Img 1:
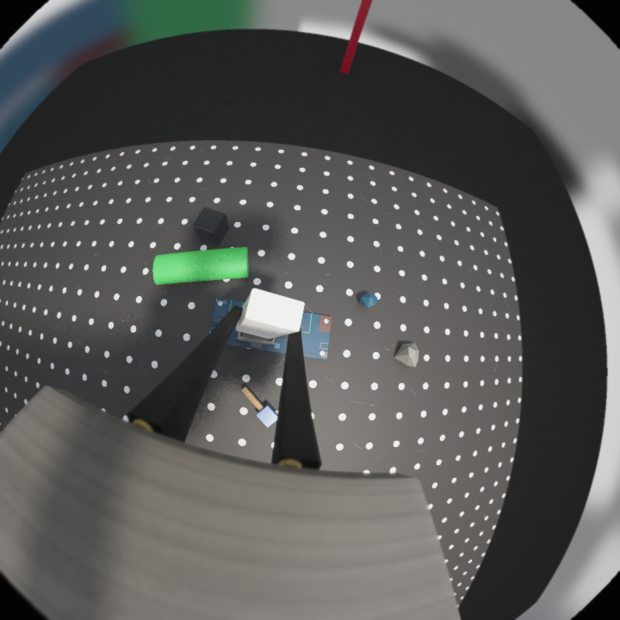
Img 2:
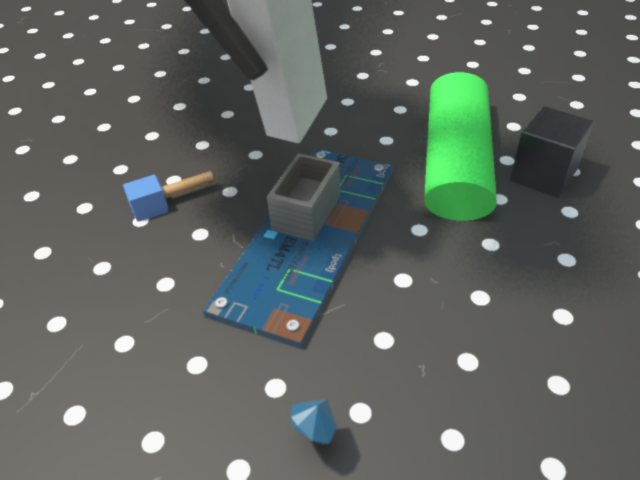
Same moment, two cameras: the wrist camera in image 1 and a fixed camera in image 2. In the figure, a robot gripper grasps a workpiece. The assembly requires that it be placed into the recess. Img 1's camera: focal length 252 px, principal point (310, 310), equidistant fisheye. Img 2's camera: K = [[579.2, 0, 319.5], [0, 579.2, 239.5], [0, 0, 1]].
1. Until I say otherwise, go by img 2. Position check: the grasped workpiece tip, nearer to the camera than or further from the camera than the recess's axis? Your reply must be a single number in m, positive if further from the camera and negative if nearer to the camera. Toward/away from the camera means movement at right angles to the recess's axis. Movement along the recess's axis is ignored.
0.0002
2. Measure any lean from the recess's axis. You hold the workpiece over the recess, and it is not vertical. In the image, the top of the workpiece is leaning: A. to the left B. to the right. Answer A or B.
A
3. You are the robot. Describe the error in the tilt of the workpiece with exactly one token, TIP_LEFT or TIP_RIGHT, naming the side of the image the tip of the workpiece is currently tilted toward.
TIP_RIGHT
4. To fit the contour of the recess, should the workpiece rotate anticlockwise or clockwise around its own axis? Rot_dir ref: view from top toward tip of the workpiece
anticlockwise
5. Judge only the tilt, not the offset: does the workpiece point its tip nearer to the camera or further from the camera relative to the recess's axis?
further
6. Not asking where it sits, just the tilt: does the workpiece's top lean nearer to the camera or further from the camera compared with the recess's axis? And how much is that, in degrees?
nearer, 11 deg
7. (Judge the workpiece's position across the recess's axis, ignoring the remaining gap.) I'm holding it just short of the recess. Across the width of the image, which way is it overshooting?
To the left.
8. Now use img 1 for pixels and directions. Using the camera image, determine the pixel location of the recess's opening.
(257, 329)
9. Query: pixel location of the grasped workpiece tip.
(255, 324)
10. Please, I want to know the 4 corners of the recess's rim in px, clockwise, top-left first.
(243, 317), (275, 323), (272, 341), (239, 336)
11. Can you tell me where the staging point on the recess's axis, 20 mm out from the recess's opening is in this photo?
(256, 326)
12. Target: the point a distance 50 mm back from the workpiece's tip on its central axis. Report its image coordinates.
(268, 315)
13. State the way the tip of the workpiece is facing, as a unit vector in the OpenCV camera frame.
[-0.35, 0.16, 0.92]
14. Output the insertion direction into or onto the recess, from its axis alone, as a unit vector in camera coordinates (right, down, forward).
[-0.15, 0.22, 0.96]
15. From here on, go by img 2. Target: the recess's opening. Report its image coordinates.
(304, 178)
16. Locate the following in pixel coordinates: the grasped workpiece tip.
(297, 115)
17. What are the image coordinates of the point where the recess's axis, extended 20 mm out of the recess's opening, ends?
(301, 140)
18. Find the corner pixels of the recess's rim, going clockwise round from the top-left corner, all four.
(300, 156), (333, 163), (308, 202), (273, 193)
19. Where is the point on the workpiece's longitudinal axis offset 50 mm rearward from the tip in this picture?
(272, 4)
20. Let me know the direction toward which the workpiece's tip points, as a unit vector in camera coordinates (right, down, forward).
[0.13, 0.56, 0.82]
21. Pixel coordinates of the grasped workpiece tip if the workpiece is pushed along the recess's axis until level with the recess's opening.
(302, 178)
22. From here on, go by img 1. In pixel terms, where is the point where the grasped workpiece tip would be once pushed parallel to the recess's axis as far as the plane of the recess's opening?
(257, 330)
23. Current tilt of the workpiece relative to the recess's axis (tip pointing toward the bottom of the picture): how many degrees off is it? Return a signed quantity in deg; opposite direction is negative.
-3
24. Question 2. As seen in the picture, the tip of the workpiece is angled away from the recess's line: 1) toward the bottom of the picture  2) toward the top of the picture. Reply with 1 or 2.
2
